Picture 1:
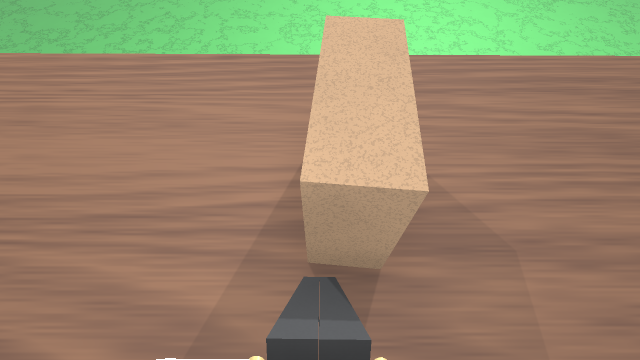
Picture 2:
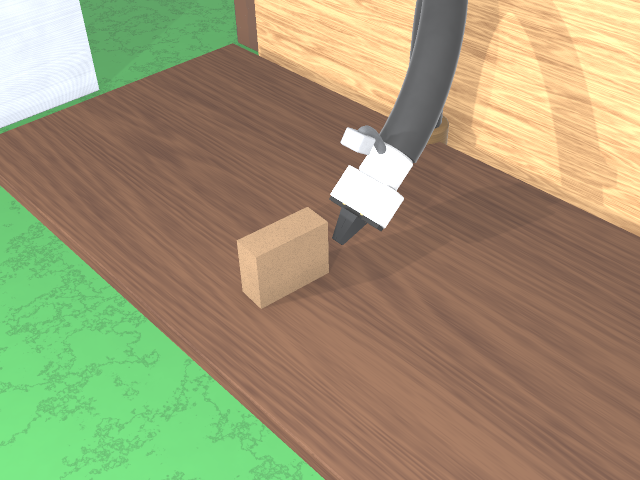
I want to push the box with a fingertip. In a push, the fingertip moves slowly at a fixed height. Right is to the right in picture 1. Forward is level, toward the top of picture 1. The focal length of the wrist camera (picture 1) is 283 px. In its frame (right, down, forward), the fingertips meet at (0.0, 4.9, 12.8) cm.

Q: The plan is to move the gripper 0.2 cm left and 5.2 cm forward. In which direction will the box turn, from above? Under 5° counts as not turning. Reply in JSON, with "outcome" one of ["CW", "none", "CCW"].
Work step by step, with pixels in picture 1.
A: The push goes from (319, 287) to (315, 190).
In picture 1, it goes mostly up.
The center of mass is at (354, 145). Projected to the push's height, it's at (352, 153).
The push's line passes left of the center of mass.
Pushing up, left of the center of mass, turns it clockwise.
Answer: {"outcome": "CW"}

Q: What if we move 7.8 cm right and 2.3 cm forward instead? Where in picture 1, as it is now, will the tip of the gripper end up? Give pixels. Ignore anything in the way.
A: (476, 239)

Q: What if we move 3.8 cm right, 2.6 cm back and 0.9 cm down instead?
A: (407, 354)
